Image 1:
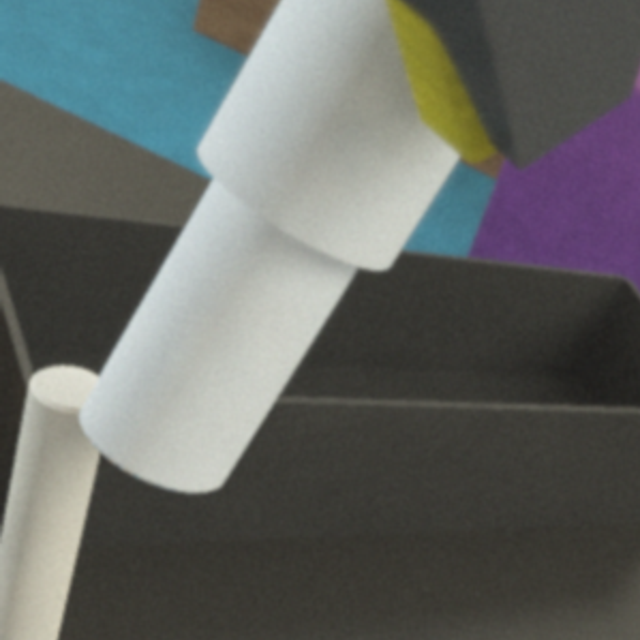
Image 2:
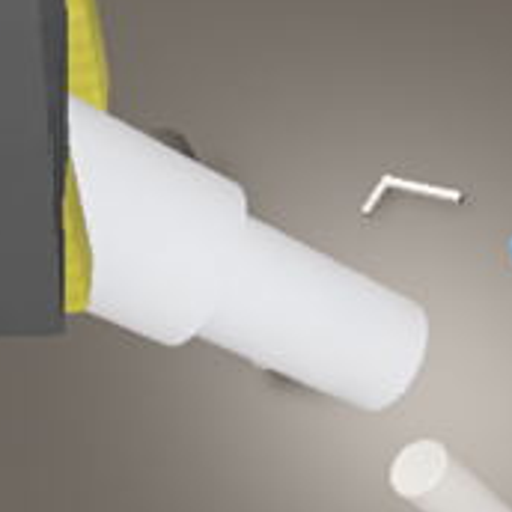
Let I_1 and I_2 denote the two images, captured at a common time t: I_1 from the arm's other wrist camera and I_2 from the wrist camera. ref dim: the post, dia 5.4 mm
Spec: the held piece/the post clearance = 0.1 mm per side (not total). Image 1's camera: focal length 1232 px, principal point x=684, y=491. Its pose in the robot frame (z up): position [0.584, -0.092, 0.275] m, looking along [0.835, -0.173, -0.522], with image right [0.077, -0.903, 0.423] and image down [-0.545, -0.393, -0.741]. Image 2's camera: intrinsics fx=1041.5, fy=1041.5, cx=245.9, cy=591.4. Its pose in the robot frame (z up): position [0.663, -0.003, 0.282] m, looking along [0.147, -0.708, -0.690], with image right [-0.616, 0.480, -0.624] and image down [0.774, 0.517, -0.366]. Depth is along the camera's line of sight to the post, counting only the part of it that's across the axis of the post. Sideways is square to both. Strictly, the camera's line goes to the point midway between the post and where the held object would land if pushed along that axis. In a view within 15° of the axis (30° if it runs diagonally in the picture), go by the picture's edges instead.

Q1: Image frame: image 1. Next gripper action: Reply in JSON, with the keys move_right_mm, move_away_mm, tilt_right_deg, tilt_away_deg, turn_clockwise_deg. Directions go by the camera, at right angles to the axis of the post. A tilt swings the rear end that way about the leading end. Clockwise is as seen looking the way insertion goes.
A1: {"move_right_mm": -5.8, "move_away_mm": 8.3, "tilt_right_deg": -14, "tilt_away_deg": -10, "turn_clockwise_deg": 0}
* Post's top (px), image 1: x=72, y=386
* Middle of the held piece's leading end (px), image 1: x=153, y=447
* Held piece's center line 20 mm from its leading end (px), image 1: x=300, y=203
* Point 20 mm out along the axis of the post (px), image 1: x=123, y=139
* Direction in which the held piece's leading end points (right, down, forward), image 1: [-0.58, 0.77, 0.27]
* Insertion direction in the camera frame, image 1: [-0.42, 0.74, 0.52]
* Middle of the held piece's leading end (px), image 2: x=390, y=357
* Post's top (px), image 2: x=416, y=465
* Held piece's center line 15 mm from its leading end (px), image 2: x=249, y=289
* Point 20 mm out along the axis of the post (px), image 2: x=273, y=340
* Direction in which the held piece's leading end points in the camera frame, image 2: [0.83, 0.26, 0.50]
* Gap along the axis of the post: 2.6 mm
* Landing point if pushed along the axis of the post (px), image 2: x=405, y=372
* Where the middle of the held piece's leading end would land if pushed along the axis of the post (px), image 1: x=145, y=476
